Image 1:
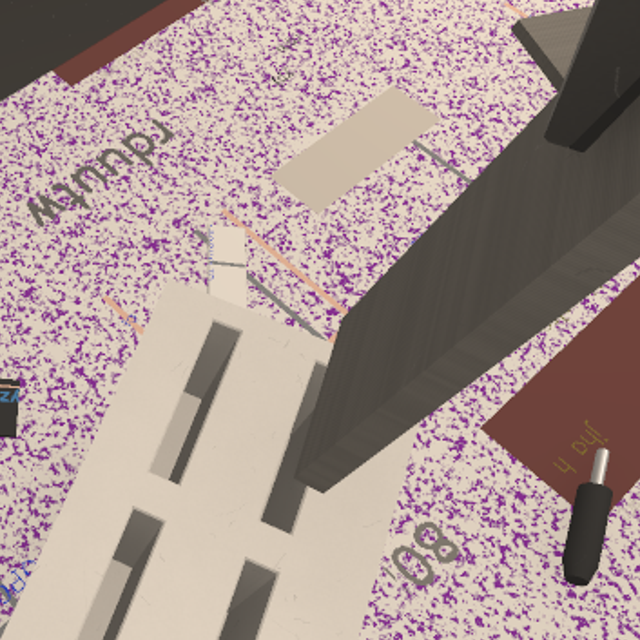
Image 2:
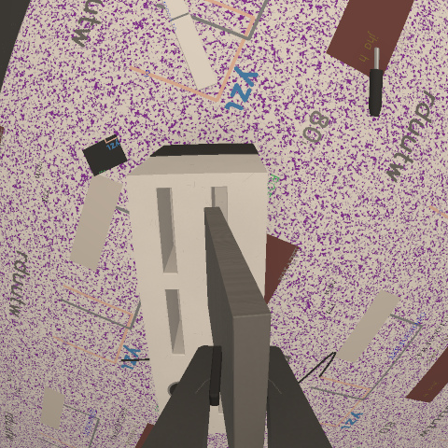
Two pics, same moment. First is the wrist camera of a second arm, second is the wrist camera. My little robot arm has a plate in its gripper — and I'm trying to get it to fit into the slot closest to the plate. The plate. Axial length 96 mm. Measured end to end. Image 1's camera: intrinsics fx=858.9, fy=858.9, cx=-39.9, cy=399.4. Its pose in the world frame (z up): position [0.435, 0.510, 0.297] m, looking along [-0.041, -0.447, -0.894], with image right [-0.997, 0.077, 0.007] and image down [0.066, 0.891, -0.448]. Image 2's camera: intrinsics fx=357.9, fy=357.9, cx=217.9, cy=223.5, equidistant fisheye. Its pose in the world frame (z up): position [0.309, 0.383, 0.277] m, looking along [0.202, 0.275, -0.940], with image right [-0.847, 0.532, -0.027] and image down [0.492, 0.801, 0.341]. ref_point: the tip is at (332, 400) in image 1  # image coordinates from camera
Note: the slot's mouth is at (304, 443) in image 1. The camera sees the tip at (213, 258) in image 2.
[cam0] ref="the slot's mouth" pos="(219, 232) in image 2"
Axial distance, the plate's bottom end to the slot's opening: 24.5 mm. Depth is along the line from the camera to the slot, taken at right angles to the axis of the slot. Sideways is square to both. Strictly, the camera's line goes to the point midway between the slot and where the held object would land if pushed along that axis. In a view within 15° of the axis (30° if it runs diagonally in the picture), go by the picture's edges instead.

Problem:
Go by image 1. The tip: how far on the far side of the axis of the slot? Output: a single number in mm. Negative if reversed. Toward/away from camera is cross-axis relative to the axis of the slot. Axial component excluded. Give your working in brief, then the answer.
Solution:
Image 1: tip at (332, 400), slot at (304, 443)
Image 2: tip at (213, 258), slot at (219, 232)
Let g be the gap along the axis, d the offset away from image 1's camera, and s the offset to the right in image 1
s ≈ -1.5 mm
In image 1 it looks 10.5 mm out along the axis: 0.53 g + 0.85 d + 0.01 s = 10.5
In image 2 it looks 11.3 mm out along the axis: 0.36 g - 0.9 d + 0.22 s = 11.3
Solving: g = 24.7 mm, d = -3.0 mm
=> -3.0
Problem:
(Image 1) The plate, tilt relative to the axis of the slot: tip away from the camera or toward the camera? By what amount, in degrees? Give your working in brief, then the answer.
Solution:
If it were straight, the plate would be seen about 35° from end-on
It's seen about 43° from end-on
Its tail end leans 43 - 35 = 8° away from the camera, so its tip points toward the camera
=> 8 degrees toward
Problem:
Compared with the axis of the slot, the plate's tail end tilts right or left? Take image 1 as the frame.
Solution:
right
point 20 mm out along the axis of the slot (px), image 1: (338, 405)
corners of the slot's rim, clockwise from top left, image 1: (316, 361), (344, 372), (291, 533), (260, 519)
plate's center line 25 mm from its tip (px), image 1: (404, 335)
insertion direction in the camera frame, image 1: [-0.01, 0.45, 0.89]
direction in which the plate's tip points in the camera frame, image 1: [-0.16, 0.49, 0.86]
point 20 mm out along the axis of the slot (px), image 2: (218, 248)
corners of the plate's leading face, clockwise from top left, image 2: (203, 207), (219, 206), (221, 304), (207, 304)
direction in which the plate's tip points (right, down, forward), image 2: [-0.09, -0.23, 0.97]
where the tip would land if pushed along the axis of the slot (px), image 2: (215, 236)
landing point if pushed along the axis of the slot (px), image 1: (291, 447)
